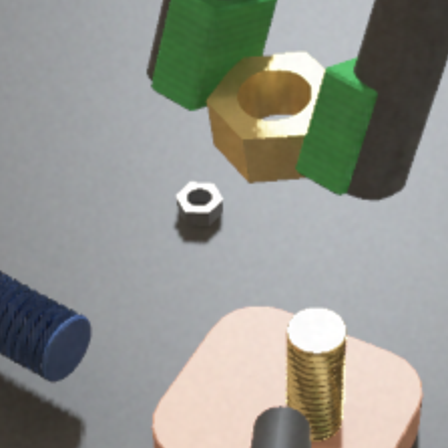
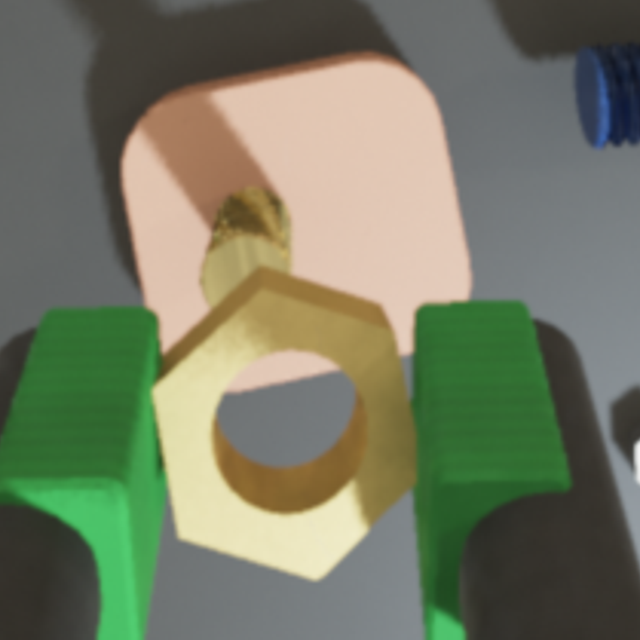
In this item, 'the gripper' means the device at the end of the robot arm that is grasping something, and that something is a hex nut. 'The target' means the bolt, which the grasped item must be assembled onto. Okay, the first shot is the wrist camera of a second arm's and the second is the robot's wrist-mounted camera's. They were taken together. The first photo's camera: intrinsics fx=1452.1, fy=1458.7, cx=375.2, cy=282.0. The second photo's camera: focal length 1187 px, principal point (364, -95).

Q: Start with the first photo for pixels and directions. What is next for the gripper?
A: Swing the hex nut's rear end 5° to the right and 2° further from the camera, pivoting on its leading end. Move the hex nut 6.9 mm to the right. Then guide it straight on.

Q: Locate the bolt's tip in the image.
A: (316, 329)

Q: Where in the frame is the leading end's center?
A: (280, 140)

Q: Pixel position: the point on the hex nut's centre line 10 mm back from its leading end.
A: (275, 95)

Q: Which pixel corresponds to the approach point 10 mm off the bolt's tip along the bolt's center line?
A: (317, 295)

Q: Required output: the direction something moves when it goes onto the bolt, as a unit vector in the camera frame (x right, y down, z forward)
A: [-0.05, 0.67, 0.74]

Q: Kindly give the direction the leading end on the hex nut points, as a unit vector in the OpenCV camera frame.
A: [0.03, 0.64, 0.77]

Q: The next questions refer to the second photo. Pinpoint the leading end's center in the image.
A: (284, 392)

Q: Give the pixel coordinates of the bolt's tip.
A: (246, 280)

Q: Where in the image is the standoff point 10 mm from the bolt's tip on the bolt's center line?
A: (242, 305)

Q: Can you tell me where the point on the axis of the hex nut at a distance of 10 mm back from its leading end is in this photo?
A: (289, 431)

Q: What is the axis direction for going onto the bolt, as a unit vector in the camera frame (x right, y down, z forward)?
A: [-0.06, 0.02, 1.00]

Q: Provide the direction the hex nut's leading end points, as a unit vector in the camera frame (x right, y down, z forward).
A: [-0.10, 0.10, 0.99]

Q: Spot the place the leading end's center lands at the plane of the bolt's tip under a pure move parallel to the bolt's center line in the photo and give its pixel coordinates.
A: (287, 244)

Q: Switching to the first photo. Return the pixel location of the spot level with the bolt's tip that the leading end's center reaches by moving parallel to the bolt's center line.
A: (280, 331)

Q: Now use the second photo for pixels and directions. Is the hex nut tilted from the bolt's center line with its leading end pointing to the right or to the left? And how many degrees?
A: left, 2°
